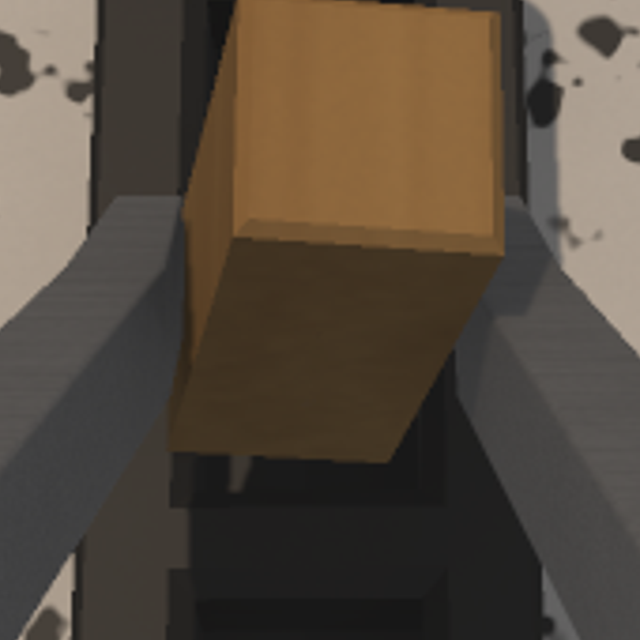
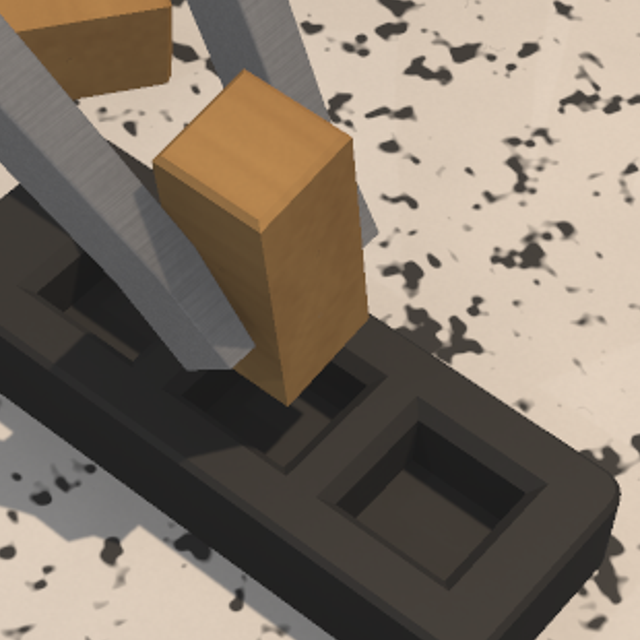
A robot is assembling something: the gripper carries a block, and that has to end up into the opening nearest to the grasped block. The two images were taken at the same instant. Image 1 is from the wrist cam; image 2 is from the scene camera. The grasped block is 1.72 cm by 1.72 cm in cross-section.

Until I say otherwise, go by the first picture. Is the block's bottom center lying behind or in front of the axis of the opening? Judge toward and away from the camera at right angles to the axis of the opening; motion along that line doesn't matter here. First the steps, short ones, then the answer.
The first picture: bottom at x=278, y=356, opening at x=308, y=376
The second picture: bottom at x=280, y=332, opening at x=275, y=382
Let g be the gap along the axis, d the offset away from the first picture's camera, and s the offset to the right in the first picture
s ≈ -2.3 mm
In the first picture it looks 1.8 mm out along the axis: 0.36 g + 0.93 d + 0.01 s = 1.8
In the second picture it looks 6.8 mm out along the axis: 0.6 g - 0.42 d - 0.69 s = 6.8
Solving: g = 7.9 mm, d = -1.1 mm
So: In front
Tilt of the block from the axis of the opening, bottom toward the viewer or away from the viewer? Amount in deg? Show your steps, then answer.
Bottom at x=278, y=356
30 mm back along its center line: x=337, y=204
If it were straight, that would be at x=262, y=197
The difference has a component of 11.6 px toward the viewer
At about 13.33 px/mm, that's 11.6 / 13.33 = 0.9 mm
Its tail end leans asin(0.9 / 30) = 2° that way, so its bottom points away from the viewer
So: 2° away
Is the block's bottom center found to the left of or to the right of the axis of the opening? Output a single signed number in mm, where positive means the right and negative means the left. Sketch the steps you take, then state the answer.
Bottom at x=278, y=356, opening at x=308, y=376
Gap along the axis ≈ 8.0 mm
Pushed straight in, it lands at x=282, y=392
Its miss has a component of 28.0 px to the left
Scale that way ≈ 12.27 px/mm
Offset = 28.0 / 12.27 = 2.3 mm
So: -2.3
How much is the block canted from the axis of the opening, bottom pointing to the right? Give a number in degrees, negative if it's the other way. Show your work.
Bottom at x=278, y=356
30 mm back along its center line: x=337, y=204
If it were straight, that would be at x=262, y=197
The difference has a component of 74.6 px to the right
At about 14.67 px/mm, that's 74.6 / 14.67 = 5.1 mm
Its tail end leans asin(5.1 / 30) = 10° that way, so its bottom points to the left
So: -10
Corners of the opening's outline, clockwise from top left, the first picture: x=199, y=274, x=419, y=272, x=422, y=482, x=194, y=484
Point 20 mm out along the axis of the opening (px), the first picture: x=301, y=281
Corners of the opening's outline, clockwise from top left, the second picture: x=181, y=387, x=266, y=308, x=368, y=377, x=284, y=459
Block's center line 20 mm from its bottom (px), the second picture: x=268, y=253
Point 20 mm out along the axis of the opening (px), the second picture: x=281, y=291
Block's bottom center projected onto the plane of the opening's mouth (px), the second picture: x=277, y=367
